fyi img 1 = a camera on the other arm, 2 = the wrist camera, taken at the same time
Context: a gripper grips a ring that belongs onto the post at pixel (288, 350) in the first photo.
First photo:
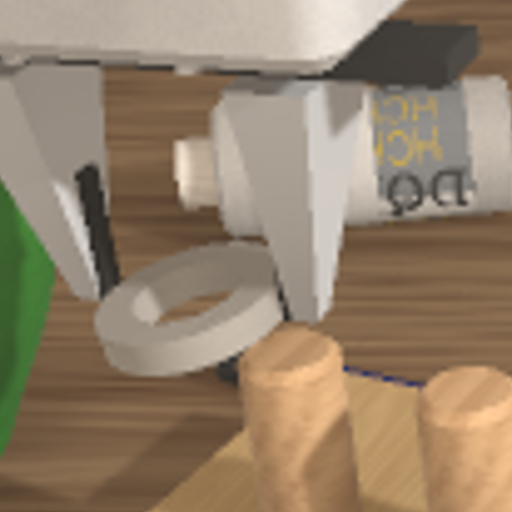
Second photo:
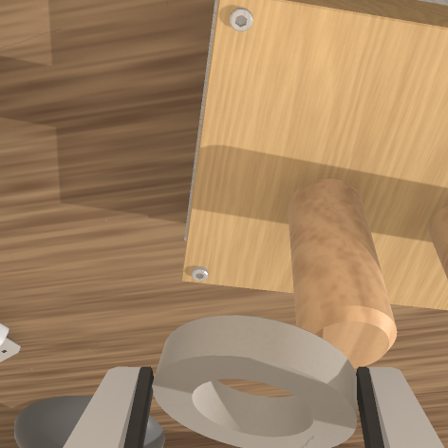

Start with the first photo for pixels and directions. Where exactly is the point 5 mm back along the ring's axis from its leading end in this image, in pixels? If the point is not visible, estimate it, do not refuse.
(191, 301)
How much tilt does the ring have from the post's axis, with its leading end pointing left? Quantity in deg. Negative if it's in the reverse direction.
-10
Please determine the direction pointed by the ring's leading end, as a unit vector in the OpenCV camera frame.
[0.21, 0.85, 0.48]
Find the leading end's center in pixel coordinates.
(200, 322)
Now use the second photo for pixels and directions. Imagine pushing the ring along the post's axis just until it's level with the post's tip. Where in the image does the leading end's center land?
(258, 347)
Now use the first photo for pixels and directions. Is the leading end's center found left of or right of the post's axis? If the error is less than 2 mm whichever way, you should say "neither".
Left
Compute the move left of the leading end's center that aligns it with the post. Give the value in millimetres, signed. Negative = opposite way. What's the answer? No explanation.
-15.9
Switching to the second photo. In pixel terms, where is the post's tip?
(348, 346)
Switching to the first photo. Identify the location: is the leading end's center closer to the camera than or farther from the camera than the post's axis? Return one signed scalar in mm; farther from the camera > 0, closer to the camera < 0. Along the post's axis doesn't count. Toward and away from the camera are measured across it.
9.0
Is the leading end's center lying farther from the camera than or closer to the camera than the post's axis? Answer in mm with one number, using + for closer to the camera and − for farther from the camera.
-9.0
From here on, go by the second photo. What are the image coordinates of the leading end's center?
(258, 369)
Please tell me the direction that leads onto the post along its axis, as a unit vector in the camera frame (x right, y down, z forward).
[0.00, -0.53, 0.85]
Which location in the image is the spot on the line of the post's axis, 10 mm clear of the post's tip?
(357, 398)
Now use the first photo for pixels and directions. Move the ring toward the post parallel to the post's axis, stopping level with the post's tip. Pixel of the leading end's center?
(203, 342)
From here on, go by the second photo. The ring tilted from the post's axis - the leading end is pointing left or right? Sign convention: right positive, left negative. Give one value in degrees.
9
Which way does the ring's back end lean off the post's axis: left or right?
Left
